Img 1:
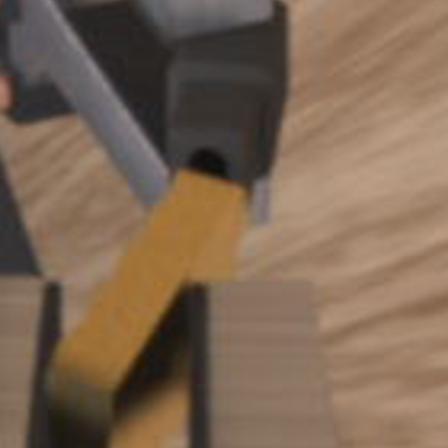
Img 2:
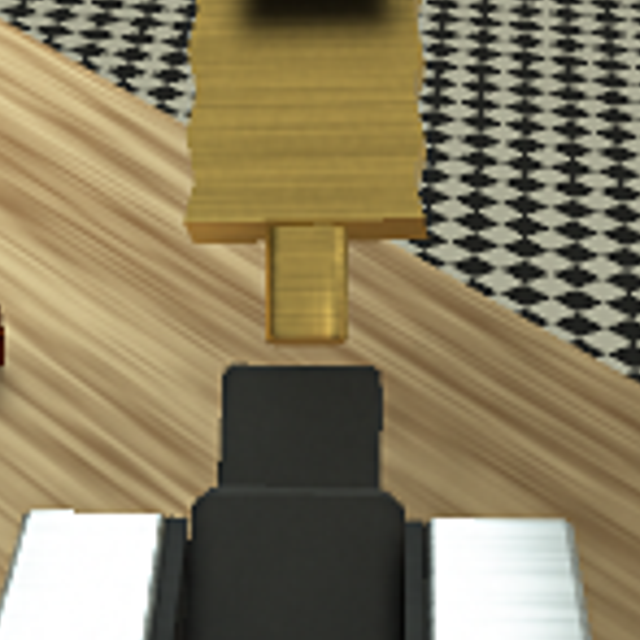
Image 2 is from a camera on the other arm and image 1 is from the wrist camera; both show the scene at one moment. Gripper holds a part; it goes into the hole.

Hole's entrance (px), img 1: (207, 176)
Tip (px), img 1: (232, 208)
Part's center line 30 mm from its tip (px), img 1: (102, 418)
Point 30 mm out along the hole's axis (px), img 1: (154, 395)
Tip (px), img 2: (306, 341)
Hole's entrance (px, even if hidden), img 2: (304, 387)
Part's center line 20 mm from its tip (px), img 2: (307, 55)
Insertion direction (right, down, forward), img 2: [-0.03, 0.80, -0.59]
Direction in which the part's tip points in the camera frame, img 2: [0.00, 0.91, -0.41]
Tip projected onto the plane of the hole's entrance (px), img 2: (304, 405)
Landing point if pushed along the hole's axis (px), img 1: (239, 179)

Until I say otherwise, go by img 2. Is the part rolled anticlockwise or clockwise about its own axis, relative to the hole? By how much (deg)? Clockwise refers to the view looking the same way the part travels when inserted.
Clockwise, 3°

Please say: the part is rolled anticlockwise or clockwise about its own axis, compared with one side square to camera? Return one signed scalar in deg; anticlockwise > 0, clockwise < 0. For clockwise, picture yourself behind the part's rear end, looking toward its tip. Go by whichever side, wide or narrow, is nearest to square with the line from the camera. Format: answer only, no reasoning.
-5

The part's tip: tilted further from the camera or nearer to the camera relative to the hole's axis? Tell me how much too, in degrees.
Further, 12°

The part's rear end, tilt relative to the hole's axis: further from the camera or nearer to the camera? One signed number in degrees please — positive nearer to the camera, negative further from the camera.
+12

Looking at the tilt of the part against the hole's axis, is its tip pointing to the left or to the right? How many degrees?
Right, 1°

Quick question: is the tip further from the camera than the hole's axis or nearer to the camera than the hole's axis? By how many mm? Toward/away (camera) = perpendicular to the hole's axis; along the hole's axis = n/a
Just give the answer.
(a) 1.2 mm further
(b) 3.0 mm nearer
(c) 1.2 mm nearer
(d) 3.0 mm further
d

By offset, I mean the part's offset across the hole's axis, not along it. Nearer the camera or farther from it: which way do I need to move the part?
Nearer the camera.
